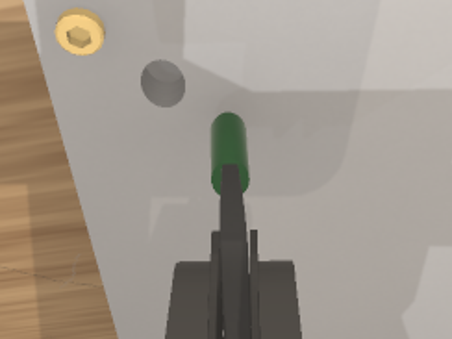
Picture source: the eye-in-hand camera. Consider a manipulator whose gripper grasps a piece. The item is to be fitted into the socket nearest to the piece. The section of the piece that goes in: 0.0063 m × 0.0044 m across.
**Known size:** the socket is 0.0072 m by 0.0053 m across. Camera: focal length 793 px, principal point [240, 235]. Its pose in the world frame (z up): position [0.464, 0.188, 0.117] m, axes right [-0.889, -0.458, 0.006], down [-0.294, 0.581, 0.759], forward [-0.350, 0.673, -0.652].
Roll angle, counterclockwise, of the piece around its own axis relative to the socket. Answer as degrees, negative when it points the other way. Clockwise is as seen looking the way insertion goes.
-1

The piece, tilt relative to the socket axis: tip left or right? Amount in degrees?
2° left

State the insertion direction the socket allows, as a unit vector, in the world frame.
[0.00, 0.00, -1.00]

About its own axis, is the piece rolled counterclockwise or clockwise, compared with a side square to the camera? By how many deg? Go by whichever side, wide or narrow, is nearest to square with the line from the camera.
1° clockwise

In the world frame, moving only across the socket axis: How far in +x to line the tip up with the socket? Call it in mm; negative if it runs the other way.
9.2

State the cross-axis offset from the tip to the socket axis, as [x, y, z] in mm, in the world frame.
[9.2, -1.1, 0.0]

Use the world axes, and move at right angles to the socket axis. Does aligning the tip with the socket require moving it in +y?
no

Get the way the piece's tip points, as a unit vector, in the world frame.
[0.03, 0.02, -1.00]

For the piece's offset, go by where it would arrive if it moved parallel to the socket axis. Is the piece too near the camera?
No

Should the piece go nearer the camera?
Yes
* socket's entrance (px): [163, 84]
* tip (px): [228, 130]
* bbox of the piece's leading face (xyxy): [210, 111, 246, 149]
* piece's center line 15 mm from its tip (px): [232, 223]
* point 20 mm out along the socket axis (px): [151, 208]
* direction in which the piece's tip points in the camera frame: [-0.04, -0.76, 0.65]
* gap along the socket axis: 2.5 mm
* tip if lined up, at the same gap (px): [161, 98]
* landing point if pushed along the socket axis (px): [228, 117]
